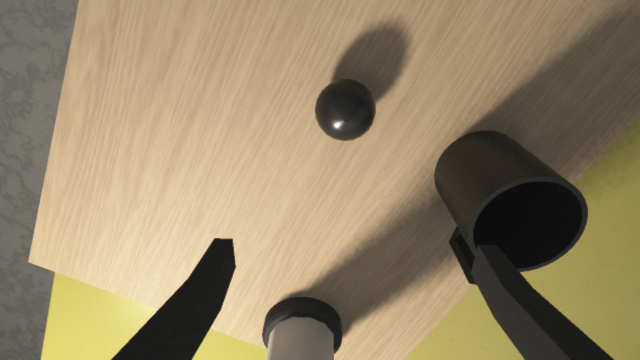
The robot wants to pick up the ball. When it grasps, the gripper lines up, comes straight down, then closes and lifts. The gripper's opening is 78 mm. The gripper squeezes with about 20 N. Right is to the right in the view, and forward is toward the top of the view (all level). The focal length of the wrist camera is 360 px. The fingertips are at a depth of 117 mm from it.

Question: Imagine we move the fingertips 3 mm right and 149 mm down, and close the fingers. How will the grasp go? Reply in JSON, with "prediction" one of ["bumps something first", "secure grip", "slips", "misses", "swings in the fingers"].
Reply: {"prediction": "misses"}

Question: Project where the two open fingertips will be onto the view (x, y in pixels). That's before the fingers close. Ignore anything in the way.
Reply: (288, 118) and (400, 121)

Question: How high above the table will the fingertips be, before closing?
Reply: 54 mm

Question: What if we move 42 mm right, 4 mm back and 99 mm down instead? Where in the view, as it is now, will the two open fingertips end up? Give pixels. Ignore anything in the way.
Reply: (349, 150) and (485, 153)

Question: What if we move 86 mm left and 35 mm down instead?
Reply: (49, 197) and (234, 201)

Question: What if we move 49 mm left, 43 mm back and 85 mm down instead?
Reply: (193, 219) and (324, 222)

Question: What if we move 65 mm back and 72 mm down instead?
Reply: (275, 265) and (408, 268)

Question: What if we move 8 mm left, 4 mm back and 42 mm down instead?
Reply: (239, 201) and (418, 205)

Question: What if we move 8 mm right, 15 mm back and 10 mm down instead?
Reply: (266, 268) and (478, 274)

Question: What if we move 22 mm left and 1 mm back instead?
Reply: (166, 254) and (404, 260)
